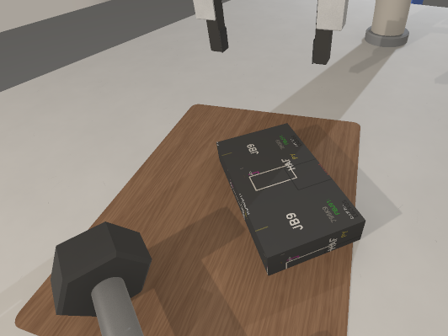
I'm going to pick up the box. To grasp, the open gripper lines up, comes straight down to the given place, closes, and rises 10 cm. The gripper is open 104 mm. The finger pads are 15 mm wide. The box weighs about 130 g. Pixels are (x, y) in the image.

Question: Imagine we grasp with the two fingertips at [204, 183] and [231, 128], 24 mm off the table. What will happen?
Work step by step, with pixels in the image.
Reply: Way in: clear.
The fingers overlap it by 6 mm from their tips.
They meet a corner or a slope.
That's too steep for friction to hold.
Answer: It slips out as the fingers close.
